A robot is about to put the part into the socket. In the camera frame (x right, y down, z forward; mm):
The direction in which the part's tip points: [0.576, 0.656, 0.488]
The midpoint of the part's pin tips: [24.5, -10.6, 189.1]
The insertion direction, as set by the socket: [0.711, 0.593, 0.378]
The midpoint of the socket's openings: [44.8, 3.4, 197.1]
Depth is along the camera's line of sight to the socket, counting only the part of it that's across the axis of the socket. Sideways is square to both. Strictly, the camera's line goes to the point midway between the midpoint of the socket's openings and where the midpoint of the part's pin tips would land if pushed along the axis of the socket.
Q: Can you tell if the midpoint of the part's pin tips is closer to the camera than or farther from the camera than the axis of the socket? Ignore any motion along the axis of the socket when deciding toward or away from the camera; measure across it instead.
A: farther
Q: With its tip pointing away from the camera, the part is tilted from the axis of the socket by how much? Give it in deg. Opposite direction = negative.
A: 6
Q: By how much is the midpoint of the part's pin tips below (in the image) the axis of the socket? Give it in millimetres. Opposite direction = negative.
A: 2.4
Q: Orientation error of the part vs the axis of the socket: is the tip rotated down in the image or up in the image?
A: down
